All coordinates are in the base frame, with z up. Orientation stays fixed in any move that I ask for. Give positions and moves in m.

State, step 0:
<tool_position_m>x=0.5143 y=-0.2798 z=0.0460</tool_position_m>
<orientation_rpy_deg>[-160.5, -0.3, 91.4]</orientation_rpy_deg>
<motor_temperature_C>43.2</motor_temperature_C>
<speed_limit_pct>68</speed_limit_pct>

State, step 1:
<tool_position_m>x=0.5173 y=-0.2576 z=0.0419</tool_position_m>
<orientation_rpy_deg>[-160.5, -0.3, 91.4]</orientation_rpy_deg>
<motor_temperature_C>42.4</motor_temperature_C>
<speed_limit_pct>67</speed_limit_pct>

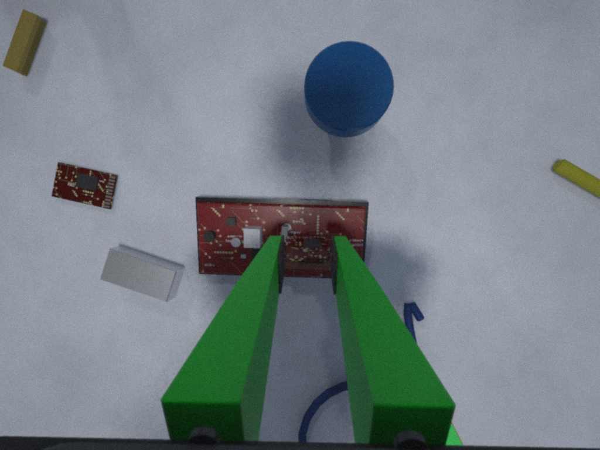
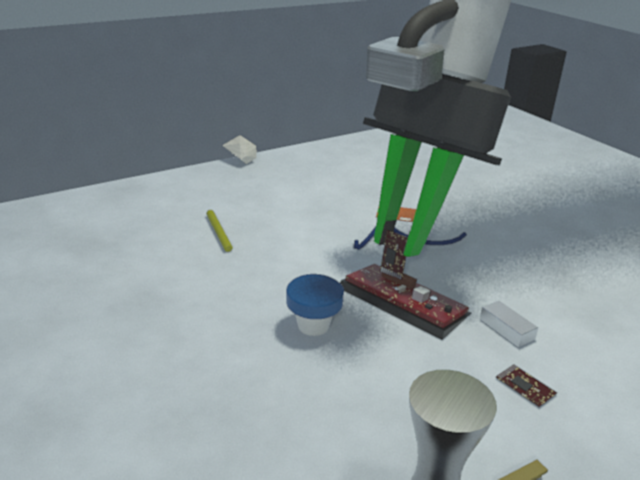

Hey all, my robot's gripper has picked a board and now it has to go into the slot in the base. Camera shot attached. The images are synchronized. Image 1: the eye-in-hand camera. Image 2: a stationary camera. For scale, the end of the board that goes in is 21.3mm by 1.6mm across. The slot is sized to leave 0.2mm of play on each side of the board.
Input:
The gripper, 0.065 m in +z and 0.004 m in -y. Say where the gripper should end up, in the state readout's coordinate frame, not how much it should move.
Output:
x=0.5173 y=-0.2616 z=0.1069
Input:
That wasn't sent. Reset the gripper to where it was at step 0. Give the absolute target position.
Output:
x=0.5143 y=-0.2798 z=0.0460
